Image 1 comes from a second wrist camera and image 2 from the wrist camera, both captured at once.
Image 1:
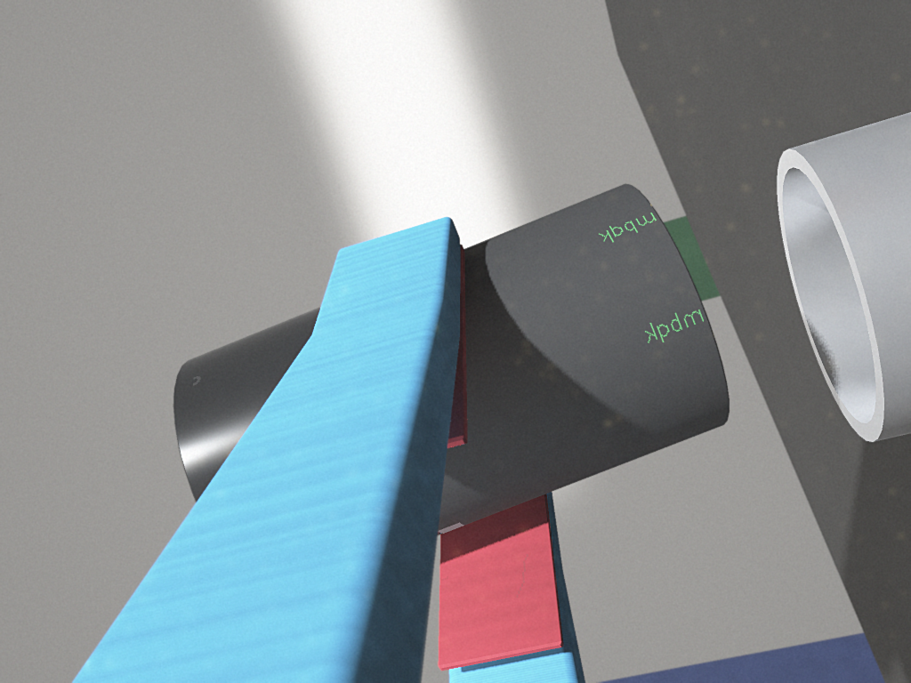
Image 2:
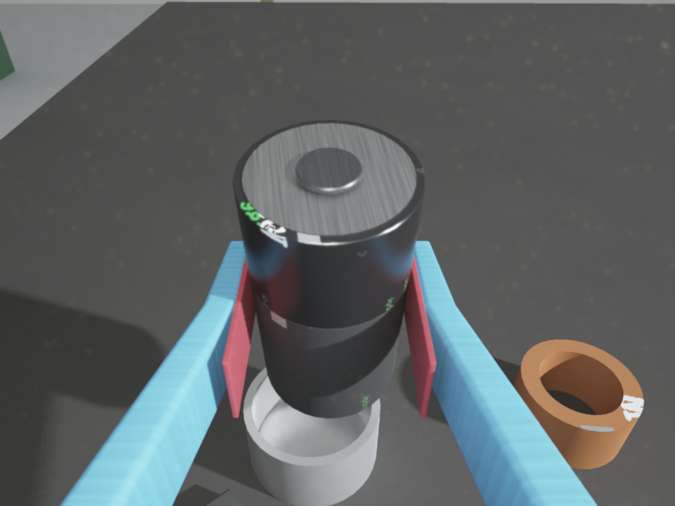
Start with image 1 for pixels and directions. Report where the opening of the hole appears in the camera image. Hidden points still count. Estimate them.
x=824, y=295
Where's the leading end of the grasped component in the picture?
x=672, y=303
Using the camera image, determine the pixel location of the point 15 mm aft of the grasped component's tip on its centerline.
x=563, y=347
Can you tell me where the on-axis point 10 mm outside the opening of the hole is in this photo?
x=745, y=316
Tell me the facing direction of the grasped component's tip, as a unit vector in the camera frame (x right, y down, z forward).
[0.93, -0.37, -0.05]
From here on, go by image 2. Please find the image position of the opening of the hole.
x=312, y=402
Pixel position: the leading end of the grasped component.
x=330, y=358
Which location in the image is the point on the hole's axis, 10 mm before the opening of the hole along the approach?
x=311, y=379
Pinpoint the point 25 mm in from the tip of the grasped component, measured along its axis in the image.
x=329, y=299
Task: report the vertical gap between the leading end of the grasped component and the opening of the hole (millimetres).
18
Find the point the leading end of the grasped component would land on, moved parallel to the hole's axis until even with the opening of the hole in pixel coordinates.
x=330, y=402
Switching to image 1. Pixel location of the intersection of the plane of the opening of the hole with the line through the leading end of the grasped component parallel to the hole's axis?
x=821, y=263
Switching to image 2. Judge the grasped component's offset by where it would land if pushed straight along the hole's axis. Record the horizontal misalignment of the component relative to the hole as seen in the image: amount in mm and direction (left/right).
5 mm right
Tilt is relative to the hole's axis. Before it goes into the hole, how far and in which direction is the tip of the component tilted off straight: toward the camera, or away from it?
11° away from the camera
